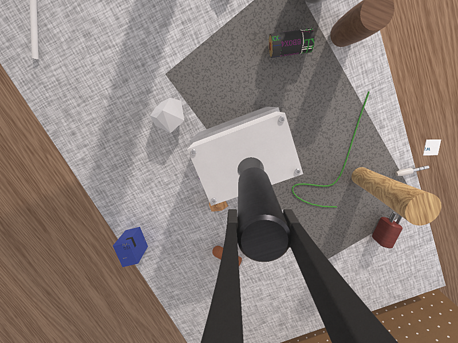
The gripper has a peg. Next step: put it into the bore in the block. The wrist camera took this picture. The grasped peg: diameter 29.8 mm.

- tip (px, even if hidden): [253, 181]
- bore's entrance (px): [250, 170]
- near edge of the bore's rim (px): [246, 158]
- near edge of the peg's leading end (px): [249, 169]
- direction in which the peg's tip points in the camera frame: [0.04, -0.27, 0.96]

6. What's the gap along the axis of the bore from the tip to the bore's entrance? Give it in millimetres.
Unclear at this size: about 29 to 57 mm. A closer look would settle it.
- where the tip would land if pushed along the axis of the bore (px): [249, 169]

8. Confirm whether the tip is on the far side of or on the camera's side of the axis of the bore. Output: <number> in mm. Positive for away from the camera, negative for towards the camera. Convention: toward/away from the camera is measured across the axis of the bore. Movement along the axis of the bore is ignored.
-1

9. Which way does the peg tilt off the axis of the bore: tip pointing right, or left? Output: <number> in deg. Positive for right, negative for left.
2

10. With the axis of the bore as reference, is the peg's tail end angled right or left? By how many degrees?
left, 2°

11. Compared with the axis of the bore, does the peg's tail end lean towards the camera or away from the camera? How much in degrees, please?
towards, 1°
